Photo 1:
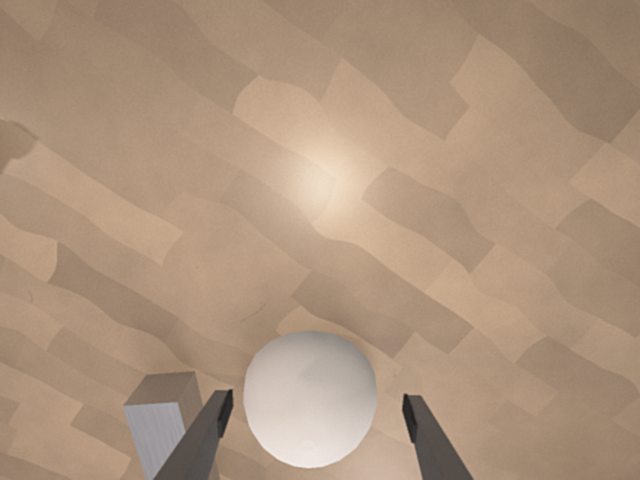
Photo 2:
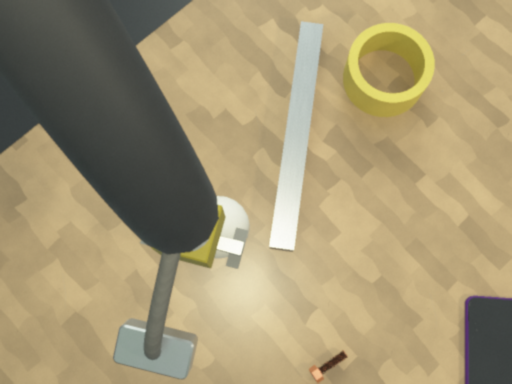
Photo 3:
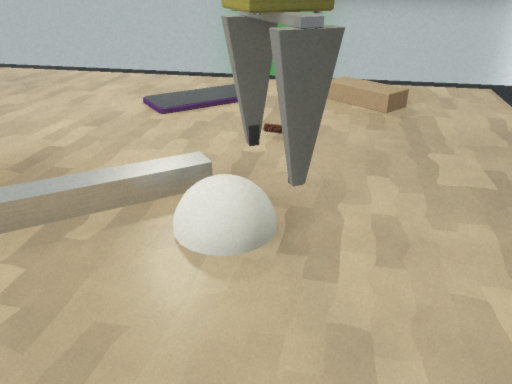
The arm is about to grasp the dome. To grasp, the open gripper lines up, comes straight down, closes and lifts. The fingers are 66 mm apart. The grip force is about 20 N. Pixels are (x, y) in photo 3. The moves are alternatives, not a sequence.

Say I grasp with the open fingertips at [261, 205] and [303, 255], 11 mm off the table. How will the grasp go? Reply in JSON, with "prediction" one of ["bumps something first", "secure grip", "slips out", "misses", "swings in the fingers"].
{"prediction": "bumps something first"}

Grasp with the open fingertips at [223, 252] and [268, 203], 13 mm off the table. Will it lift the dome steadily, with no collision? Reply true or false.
false
